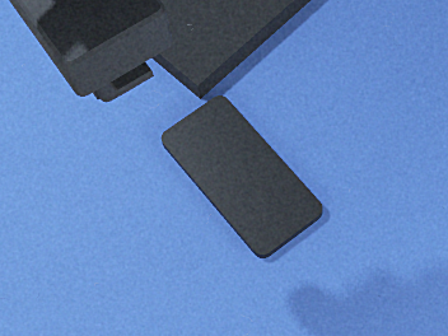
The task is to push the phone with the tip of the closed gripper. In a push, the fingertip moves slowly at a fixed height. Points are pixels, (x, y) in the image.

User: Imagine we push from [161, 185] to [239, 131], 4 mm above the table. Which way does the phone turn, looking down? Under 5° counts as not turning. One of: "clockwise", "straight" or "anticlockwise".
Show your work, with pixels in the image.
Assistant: In the image, it goes mostly right.
The center of mass is at [240, 174].
The push's line passes above the center of mass.
Pushing right, above the center of mass, turns it clockwise.
Answer: clockwise
